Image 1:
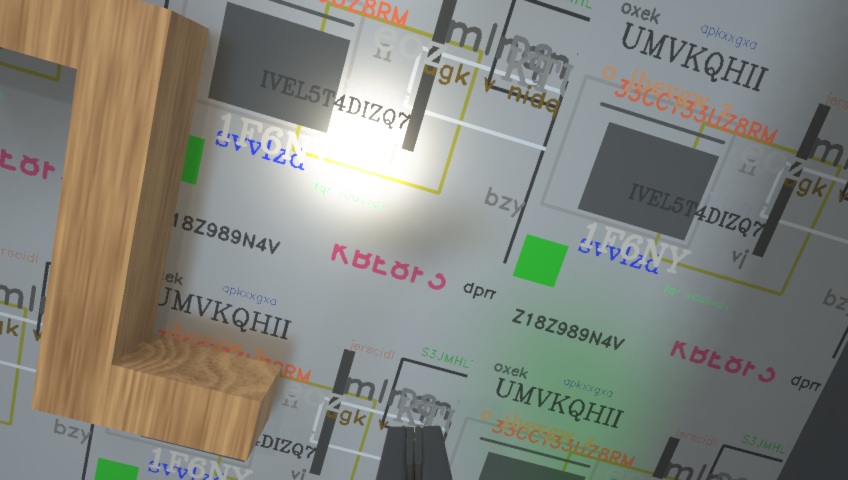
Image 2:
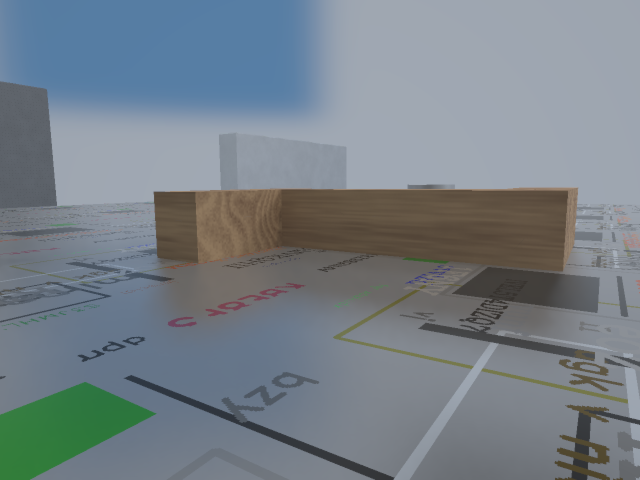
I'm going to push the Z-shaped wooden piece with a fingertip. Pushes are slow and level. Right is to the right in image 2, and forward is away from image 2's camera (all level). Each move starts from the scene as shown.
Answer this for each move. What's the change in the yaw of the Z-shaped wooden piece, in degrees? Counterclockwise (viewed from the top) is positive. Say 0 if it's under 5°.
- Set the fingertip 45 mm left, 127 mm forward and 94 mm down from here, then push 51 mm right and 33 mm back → 10
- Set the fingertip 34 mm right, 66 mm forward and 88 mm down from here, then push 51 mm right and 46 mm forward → 0
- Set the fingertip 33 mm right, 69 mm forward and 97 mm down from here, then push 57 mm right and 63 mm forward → -15
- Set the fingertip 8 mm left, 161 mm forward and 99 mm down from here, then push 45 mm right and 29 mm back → 0
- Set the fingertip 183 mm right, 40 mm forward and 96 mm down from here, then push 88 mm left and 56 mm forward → 0
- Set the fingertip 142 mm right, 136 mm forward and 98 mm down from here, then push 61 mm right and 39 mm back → -17
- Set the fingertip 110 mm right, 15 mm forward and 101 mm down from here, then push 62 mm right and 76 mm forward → 27
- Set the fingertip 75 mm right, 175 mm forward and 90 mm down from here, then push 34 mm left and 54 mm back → 15
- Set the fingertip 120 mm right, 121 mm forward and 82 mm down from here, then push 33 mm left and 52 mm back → -24
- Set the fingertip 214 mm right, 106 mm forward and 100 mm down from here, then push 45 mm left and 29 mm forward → 10
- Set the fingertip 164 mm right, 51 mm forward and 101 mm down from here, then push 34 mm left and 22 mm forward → 0
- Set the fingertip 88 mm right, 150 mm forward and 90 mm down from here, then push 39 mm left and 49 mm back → 20
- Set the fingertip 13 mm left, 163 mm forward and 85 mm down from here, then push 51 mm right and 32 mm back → 0
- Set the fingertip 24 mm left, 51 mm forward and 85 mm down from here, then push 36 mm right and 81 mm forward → -24
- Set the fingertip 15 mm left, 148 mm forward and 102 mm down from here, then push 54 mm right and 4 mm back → -6
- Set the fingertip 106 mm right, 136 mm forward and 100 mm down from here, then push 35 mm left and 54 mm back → -12
